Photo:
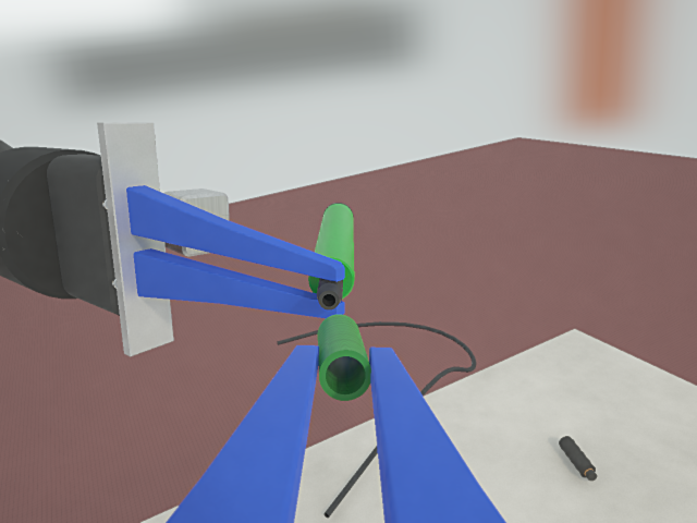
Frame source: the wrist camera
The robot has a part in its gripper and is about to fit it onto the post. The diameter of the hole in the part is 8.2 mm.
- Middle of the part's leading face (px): (338, 334)
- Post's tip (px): (329, 300)
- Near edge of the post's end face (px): (329, 290)
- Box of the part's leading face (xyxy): [317, 314, 359, 354]
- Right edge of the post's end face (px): (339, 301)
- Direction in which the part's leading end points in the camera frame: [-0.07, -0.14, 0.99]
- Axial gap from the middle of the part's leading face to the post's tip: 1.76 cm
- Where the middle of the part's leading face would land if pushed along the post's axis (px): (339, 309)
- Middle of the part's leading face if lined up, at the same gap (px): (326, 324)

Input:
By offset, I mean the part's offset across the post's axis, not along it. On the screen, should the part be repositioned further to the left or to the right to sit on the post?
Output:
It should be repositioned further to the left.

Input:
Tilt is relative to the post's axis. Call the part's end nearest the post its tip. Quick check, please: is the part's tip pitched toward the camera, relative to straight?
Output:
No

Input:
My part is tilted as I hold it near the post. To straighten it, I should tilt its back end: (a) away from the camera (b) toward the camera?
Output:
a

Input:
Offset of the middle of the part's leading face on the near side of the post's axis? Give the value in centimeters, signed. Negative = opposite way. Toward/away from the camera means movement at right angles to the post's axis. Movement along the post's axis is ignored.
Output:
-0.27

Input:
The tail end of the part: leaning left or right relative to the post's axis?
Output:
Right

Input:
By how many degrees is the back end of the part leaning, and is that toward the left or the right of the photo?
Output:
3°, toward the right.
